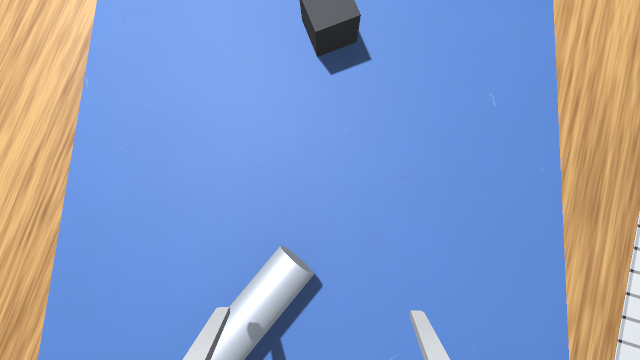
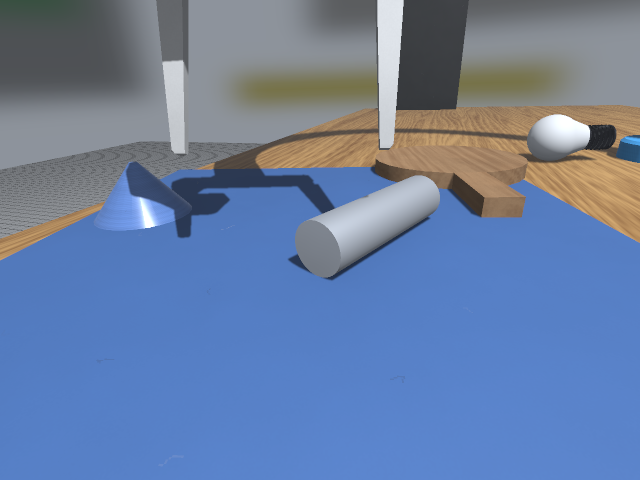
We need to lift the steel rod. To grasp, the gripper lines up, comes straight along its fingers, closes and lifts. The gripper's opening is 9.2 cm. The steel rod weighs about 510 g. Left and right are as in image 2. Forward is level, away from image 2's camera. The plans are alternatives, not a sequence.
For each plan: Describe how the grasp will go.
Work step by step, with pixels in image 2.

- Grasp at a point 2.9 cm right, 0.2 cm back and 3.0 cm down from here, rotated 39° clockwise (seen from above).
Open fingertips: (280, 195) and (430, 231)
Their height above the table: 2.6 cm
Way in: clear.
The fingers overlap it by 0.3 cm from their tips.
They meet a corner or a slope.
That's too steep for friction to hold.
Answer: It slips out of the fingers as they lift.

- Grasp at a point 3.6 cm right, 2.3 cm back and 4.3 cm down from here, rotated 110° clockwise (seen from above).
Open fingertips: (327, 307) and (383, 219)
Their height above the table: 1.2 cm
Way in: a finger hits the steel rod at (399, 195).
Answer: A finger hits the steel rod on the way in.
